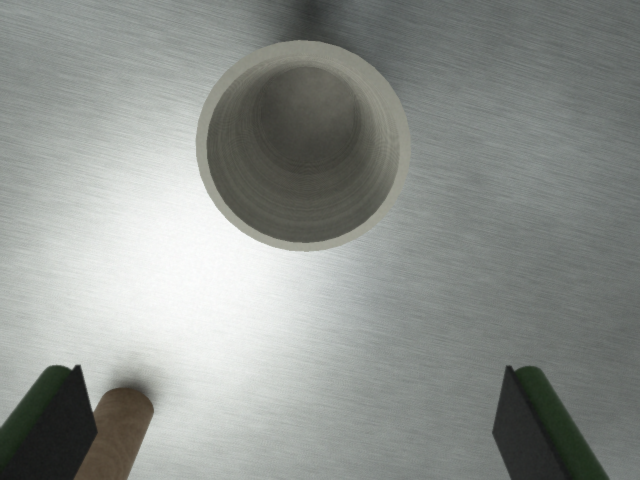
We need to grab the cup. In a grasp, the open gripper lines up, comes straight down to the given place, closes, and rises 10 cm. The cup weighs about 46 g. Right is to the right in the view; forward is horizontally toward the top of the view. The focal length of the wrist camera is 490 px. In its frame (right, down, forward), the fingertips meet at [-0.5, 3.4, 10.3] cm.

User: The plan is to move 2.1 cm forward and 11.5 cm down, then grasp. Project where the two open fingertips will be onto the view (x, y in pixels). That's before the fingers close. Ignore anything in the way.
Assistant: [199, 155] and [412, 156]

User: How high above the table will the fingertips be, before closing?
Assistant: 3.2 cm

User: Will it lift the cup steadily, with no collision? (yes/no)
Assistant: yes

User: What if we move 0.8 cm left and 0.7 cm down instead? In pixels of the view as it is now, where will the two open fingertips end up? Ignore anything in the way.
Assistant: [66, 376] and [451, 377]

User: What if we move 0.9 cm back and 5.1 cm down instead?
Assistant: [164, 302] and [439, 303]

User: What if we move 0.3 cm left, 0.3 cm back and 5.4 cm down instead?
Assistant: [156, 283] and [430, 284]

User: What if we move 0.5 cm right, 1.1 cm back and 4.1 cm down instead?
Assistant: [172, 326] and [462, 327]

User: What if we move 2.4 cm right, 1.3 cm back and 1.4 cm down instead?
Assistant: [222, 397] and [570, 398]
